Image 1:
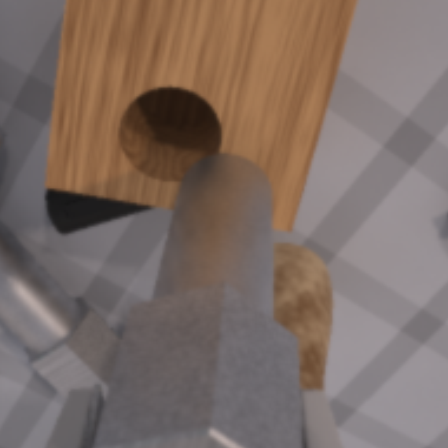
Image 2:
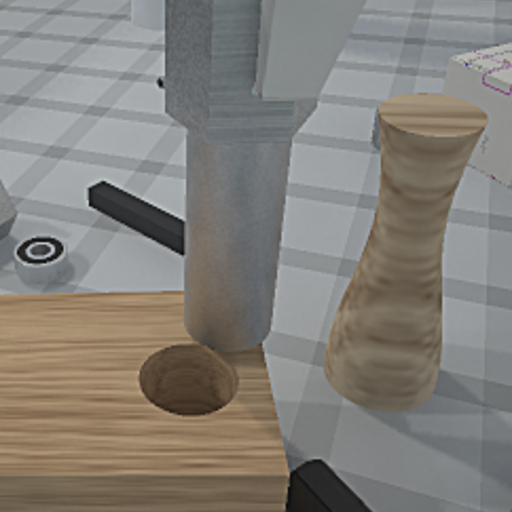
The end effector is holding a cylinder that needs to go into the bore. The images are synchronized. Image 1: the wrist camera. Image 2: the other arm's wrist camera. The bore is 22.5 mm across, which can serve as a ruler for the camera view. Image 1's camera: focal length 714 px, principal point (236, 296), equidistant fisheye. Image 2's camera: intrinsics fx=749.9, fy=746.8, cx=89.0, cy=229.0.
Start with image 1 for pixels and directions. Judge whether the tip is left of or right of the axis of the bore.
Right
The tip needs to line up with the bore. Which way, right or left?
Left
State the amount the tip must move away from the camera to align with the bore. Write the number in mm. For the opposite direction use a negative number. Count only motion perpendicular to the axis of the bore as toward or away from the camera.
-11.1
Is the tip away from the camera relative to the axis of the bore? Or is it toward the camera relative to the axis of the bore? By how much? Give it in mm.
Away, 11.1 mm
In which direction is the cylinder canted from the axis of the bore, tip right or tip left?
Right
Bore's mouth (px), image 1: (170, 135)
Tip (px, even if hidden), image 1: (226, 192)
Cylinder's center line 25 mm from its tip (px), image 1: (219, 249)
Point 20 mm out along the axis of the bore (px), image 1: (161, 173)
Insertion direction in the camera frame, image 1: [0.00, -0.57, 0.82]
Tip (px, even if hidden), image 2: (226, 326)
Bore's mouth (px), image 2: (188, 378)
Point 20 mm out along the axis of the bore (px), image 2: (189, 310)
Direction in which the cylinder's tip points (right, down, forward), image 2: [0.06, 0.81, 0.59]
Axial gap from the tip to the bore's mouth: 2.5 mm
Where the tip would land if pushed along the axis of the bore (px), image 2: (226, 334)
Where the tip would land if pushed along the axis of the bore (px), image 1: (226, 187)
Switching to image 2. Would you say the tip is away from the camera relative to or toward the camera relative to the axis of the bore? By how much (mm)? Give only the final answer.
Away, 15.5 mm
